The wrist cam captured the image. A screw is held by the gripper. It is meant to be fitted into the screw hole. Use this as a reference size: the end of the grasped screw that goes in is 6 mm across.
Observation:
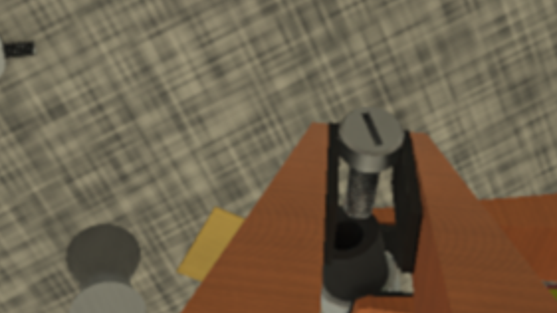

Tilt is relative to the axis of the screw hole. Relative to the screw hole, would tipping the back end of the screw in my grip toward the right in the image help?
No

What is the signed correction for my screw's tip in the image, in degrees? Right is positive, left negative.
14°

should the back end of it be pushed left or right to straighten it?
left

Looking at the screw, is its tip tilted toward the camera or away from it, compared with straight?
away

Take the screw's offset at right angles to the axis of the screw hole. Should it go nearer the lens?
Yes

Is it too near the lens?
No

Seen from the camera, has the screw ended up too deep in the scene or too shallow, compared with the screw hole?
Too deep

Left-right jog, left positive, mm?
3.9 mm

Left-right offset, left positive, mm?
-3.9 mm
